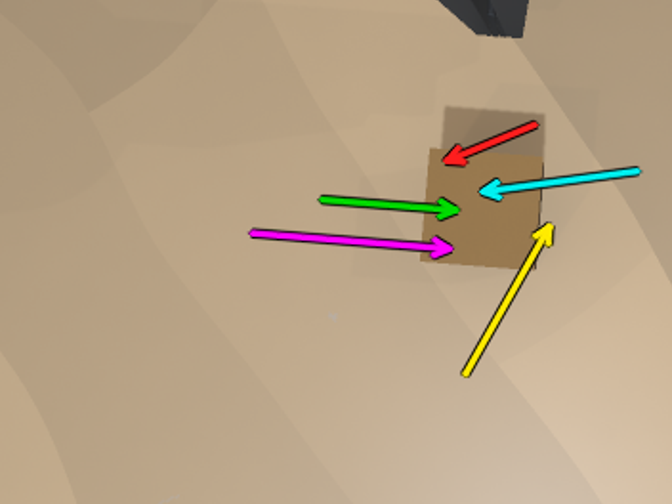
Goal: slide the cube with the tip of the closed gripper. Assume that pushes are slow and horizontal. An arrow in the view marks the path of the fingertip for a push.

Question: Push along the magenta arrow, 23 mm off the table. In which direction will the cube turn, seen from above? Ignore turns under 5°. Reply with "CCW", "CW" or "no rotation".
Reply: CCW
